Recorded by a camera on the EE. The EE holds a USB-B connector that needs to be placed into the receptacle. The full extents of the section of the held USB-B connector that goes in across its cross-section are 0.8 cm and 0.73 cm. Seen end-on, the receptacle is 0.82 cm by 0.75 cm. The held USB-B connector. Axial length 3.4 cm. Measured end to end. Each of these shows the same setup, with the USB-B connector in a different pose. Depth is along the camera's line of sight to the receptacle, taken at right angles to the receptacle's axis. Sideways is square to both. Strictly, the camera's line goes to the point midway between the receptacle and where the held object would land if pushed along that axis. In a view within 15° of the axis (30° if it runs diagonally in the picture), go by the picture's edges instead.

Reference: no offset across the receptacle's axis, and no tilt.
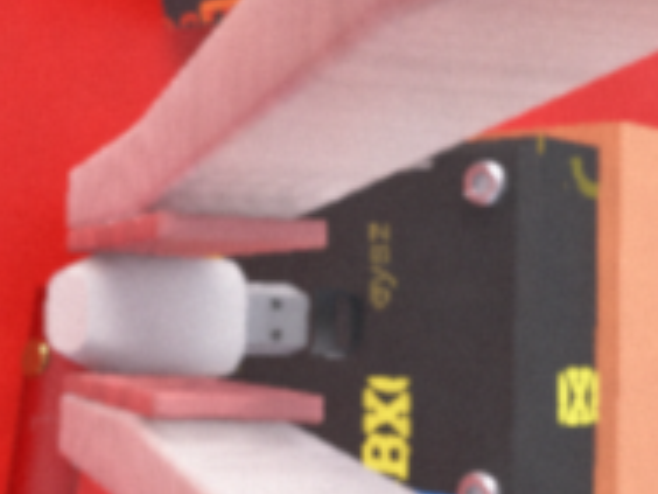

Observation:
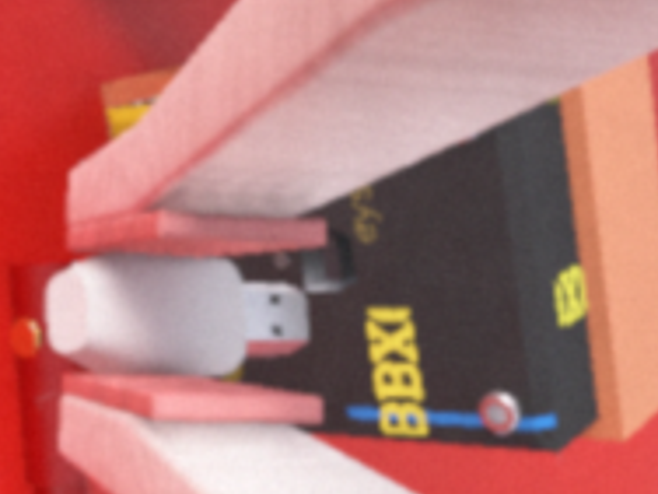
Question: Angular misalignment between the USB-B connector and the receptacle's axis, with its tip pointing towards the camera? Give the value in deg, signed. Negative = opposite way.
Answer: 1
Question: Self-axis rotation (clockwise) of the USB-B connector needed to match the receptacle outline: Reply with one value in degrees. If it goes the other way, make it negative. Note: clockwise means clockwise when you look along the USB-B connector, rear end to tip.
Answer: 8
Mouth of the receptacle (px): [327, 259]

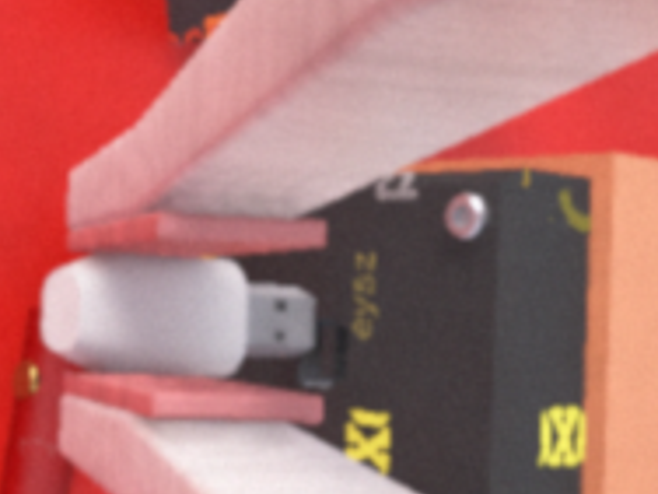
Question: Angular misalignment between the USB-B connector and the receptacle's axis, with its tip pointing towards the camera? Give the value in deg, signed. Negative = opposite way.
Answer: 0
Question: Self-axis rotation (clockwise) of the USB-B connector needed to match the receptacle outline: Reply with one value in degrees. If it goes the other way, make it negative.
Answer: 1
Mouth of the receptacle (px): [323, 352]

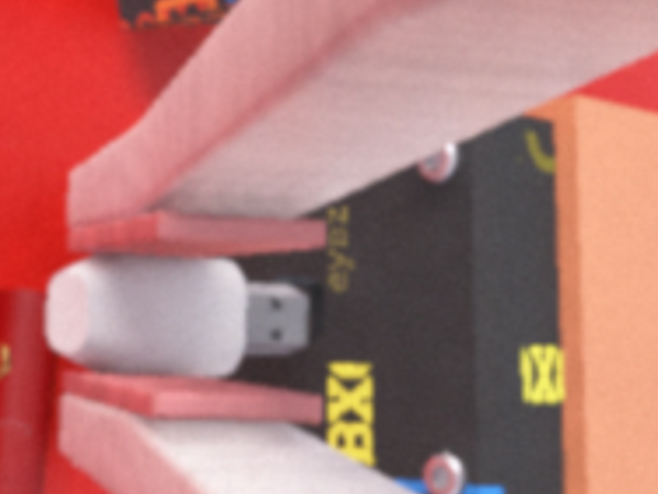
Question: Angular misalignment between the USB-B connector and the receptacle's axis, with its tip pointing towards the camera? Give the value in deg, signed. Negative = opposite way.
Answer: 0
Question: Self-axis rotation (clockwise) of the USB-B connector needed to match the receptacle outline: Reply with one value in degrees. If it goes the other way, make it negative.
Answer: -3
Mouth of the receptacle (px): [299, 310]
